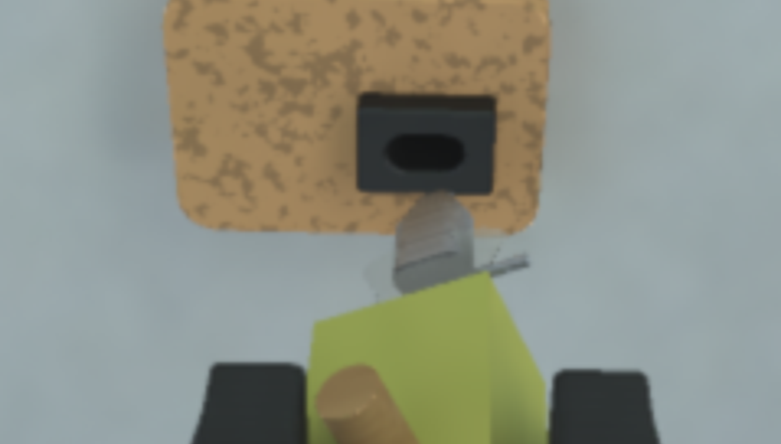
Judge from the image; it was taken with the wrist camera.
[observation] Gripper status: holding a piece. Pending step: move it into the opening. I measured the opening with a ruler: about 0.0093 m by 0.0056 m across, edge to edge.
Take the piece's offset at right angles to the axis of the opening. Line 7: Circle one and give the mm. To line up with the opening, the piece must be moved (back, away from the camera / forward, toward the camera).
Back, away from the camera, 3.3 mm

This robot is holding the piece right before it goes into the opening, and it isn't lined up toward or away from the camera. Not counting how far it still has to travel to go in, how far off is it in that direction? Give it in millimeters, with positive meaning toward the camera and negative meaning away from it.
+3.3 mm

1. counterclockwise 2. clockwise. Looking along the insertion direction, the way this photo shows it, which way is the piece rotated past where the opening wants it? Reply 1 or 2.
1

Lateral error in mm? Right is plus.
1.2 mm

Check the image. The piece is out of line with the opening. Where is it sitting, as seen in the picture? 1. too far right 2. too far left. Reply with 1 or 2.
1
